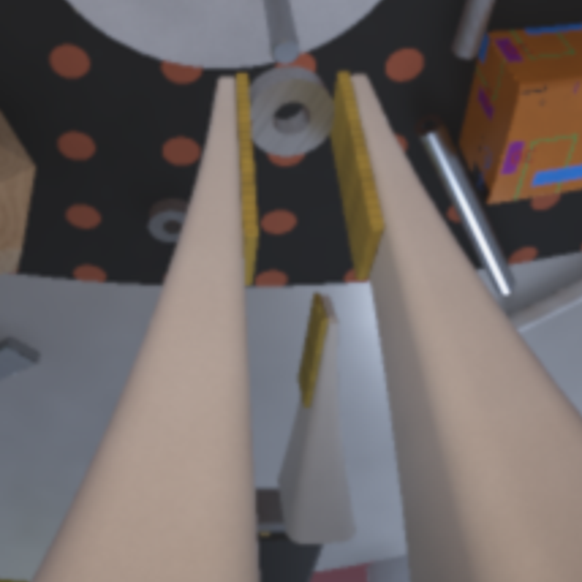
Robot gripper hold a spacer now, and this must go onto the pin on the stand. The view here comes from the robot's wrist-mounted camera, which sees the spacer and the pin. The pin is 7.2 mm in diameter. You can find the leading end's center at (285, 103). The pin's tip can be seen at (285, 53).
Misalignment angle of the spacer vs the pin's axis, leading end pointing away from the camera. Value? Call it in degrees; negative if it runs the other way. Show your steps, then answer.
If it were straight, the spacer would be seen about 38° from end-on
It's seen about 28° from end-on
Its back end leans 38 - 28 = 10° nearer to the camera, so its leading end points further from the camera
So: 10

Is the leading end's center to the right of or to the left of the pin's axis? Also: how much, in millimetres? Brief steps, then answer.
Leading end at (285, 103), pin at (285, 53)
Gap along the axis ≈ 17.6 mm
Pushed straight on, it lands at (278, 60)
Its miss has a component of 8.3 px to the left
Scale that way ≈ 4.14 px/mm
Offset = 8.3 / 4.14 = 2.0 mm
So: Left, 2.0 mm

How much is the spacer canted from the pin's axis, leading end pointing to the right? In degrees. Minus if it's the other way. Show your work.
Leading end at (285, 103)
10 mm back along its center line: (294, 124)
If it were straight, that would be at (290, 131)
The difference has a component of 5.2 px to the right
At about 4.79 px/mm, that's 5.2 / 4.79 = 1.1 mm
Its back end leans asin(1.1 / 10) = 6° that way, so its leading end points to the left
So: -6

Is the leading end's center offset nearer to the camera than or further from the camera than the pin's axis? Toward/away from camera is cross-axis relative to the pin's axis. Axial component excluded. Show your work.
Leading end at (285, 103), pin at (285, 53)
Gap along the axis ≈ 17.6 mm
Pushed straight on, it lands at (278, 60)
Its miss has a component of 6.4 px further from the camera
Scale that way ≈ 3.37 px/mm
Offset = 6.4 / 3.37 = 1.9 mm
So: Further

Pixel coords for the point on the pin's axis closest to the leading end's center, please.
(293, 95)
